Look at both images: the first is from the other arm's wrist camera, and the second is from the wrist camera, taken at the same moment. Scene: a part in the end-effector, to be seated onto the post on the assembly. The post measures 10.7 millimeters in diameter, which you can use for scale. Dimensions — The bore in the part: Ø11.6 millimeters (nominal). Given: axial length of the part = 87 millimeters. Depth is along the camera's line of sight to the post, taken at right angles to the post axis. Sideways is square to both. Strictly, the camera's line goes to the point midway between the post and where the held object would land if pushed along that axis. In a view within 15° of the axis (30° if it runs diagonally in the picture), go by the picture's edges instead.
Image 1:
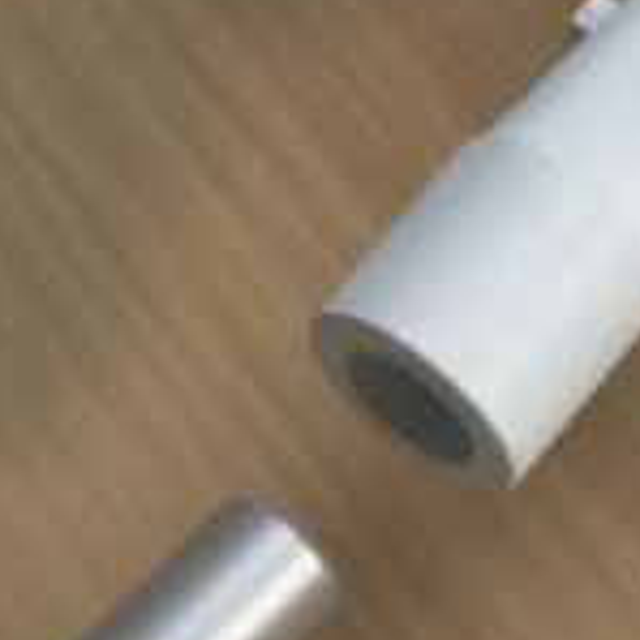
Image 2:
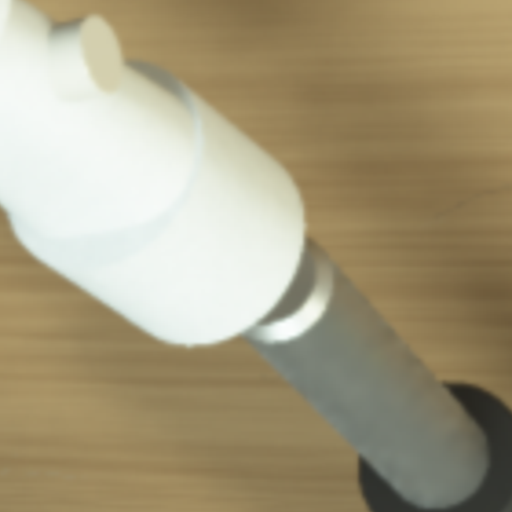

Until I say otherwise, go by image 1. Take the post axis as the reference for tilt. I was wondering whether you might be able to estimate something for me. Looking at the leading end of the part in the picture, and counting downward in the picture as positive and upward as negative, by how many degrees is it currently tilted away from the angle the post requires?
+6°
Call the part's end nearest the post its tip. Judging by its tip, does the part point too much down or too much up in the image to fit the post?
down
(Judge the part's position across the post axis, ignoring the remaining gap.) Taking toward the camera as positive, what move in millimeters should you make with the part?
-1.9 mm
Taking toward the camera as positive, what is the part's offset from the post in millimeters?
1.9 mm
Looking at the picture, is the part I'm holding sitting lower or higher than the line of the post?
higher
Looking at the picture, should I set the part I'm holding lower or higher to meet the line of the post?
lower
